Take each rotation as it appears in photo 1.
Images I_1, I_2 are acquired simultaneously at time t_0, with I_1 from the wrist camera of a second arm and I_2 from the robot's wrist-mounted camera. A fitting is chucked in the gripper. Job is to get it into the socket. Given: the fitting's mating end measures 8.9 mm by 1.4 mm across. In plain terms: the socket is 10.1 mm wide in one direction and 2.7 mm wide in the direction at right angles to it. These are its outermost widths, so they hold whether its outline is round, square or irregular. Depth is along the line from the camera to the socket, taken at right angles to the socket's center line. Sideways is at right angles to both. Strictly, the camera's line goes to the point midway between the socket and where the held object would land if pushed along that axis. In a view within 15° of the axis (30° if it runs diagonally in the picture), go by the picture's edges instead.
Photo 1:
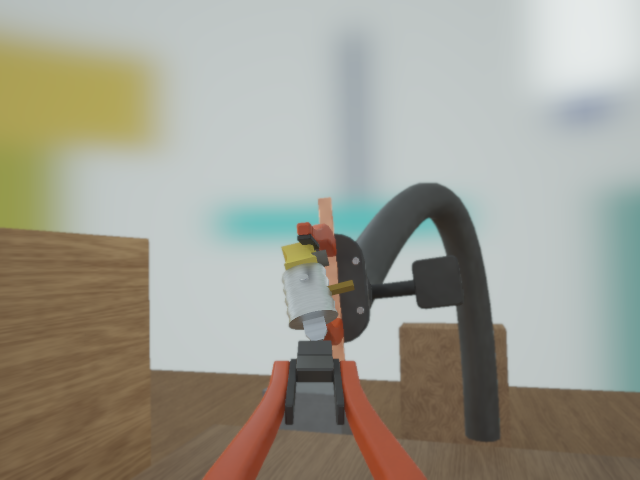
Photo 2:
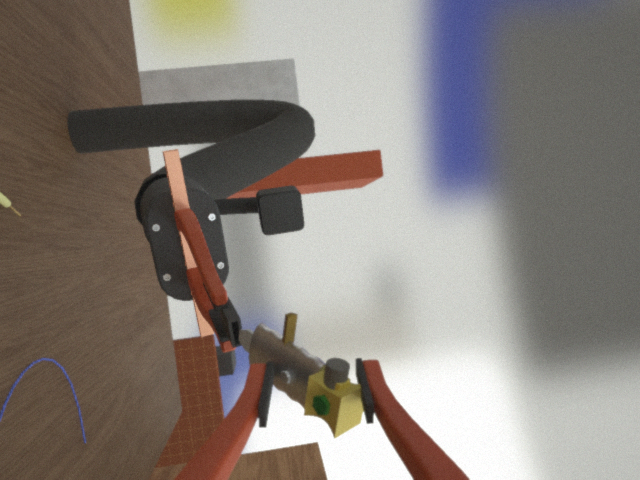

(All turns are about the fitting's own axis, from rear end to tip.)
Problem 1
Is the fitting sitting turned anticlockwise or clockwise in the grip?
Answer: anticlockwise
